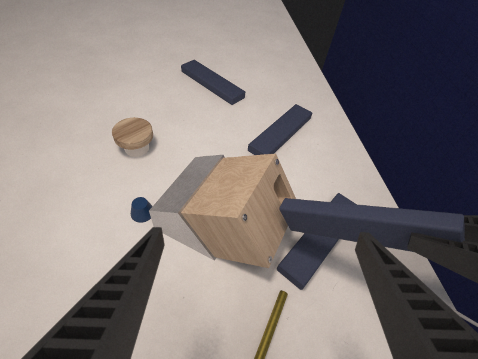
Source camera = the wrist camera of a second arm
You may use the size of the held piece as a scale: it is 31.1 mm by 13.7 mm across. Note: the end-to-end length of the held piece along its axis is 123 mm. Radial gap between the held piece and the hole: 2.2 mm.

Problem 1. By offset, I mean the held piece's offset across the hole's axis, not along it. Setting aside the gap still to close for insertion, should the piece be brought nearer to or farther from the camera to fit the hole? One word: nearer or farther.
farther
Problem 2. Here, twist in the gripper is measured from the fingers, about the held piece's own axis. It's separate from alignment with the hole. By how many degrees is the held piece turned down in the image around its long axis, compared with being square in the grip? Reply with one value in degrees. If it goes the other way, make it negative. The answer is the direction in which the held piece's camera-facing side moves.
21
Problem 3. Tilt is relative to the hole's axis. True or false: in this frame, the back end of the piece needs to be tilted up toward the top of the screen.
True
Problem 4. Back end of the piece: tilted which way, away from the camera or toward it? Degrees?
Toward the camera, 3°
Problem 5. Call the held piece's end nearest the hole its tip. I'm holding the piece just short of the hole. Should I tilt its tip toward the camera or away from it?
Toward the camera.
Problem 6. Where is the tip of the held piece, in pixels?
[287, 214]
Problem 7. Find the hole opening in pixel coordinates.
[283, 193]
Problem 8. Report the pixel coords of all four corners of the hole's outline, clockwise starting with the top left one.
[280, 173], [292, 199], [286, 213], [273, 186]
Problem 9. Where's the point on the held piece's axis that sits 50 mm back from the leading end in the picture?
[343, 222]
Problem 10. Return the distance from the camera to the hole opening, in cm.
27.8 cm
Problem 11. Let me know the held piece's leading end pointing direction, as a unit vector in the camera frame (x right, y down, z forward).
[-0.75, -0.04, 0.66]
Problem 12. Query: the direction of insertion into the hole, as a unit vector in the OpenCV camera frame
[-0.79, 0.01, 0.61]
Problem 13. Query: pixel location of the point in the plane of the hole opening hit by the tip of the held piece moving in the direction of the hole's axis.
[275, 213]
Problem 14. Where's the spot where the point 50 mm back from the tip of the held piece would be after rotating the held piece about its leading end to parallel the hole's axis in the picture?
[345, 218]
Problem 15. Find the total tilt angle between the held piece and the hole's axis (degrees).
4°
